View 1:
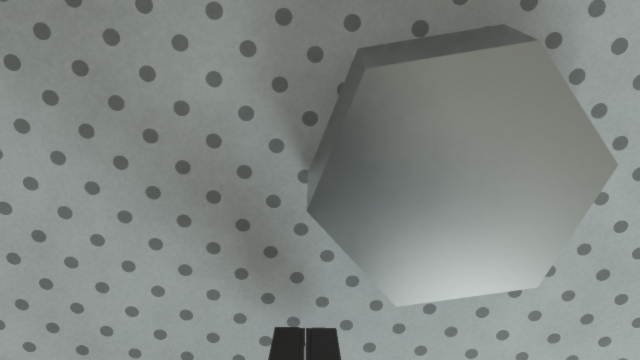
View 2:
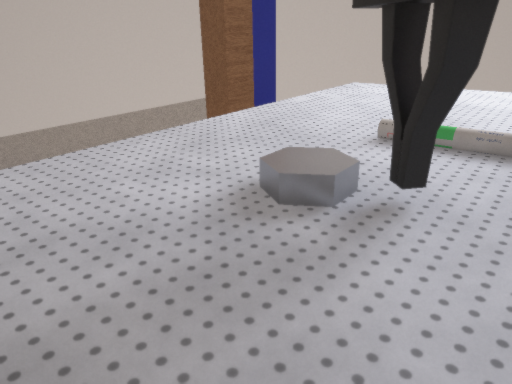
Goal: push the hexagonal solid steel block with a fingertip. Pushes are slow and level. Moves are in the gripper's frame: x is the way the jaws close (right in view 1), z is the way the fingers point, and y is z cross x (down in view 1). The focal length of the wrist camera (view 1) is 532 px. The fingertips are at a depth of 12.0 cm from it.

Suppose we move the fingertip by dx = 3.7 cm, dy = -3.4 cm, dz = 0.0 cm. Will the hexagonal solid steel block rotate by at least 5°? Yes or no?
Yes

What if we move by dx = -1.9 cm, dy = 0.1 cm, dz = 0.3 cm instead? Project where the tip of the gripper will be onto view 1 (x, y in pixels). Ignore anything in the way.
[222, 342]
